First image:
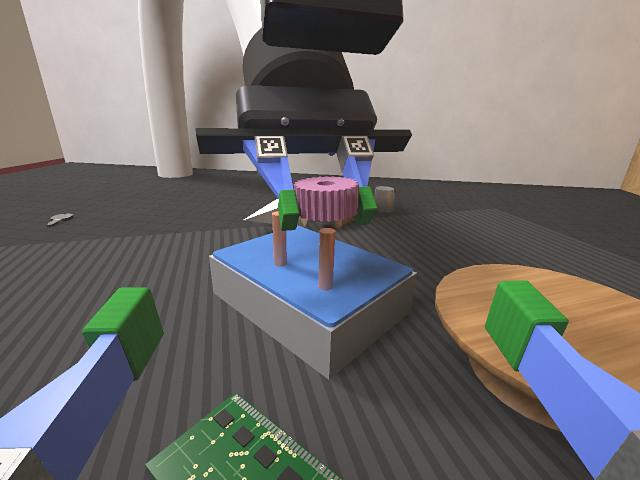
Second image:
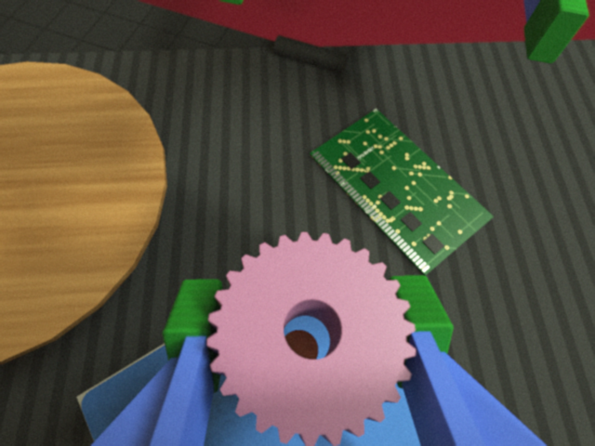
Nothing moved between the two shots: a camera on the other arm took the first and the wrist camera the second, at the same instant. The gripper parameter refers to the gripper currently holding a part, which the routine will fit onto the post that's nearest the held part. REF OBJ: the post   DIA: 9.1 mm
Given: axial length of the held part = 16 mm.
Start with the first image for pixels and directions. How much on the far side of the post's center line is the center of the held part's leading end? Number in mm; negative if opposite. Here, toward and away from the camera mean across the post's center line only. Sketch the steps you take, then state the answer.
Lower end at [326, 211], post at [327, 230]
Gap along the axis ≈ 12.1 mm
Pushed straight on, it lands at [325, 231]
Its miss has a component of 0.5 px to the near side
Scale that way ≈ 0.63 px/mm
Offset = 0.5 / 0.63 = 0.8 mm
Final answer: -0.8
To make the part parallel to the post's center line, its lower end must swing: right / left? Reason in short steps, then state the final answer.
Lower end at [326, 211]
10 mm back along its center line: [326, 193]
If it were straight, that would be at [327, 193]
The difference has a component of 0.9 px left
At about 1.83 px/mm, that's 0.9 / 1.83 = 0.5 mm
Its top leans asin(0.5 / 10) = 3° that way, so its lower end points right
Final answer: left
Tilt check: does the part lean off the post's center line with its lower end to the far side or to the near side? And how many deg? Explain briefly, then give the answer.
Lower end at [326, 211]
10 mm back along its center line: [326, 193]
If it were straight, that would be at [327, 193]
The difference has a component of 0.0 px to the near side
At about 0.46 px/mm, that's 0.0 / 0.46 = 0.0 mm
Its top leans asin(0.0 / 10) = 0° that way
Final answer: 0°
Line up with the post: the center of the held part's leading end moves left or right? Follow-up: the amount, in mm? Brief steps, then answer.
Lower end at [326, 211], post at [327, 230]
Gap along the axis ≈ 12.1 mm
Pushed straight on, it lands at [325, 231]
Its miss has a component of 1.6 px left
Scale that way ≈ 1.74 px/mm
Offset = 1.6 / 1.74 = 0.9 mm
Final answer: right, 0.9 mm
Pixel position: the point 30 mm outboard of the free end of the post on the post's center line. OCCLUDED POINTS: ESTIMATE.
[329, 178]
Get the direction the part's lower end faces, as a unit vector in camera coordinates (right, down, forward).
[0.02, 0.92, 0.39]
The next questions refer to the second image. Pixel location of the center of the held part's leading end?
[305, 340]
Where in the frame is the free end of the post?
[299, 349]
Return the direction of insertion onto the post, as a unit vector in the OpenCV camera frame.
[-0.01, 0.40, 0.91]
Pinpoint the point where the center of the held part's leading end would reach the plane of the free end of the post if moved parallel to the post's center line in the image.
[303, 347]
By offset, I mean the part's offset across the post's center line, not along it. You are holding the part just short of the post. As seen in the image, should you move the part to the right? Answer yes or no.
No
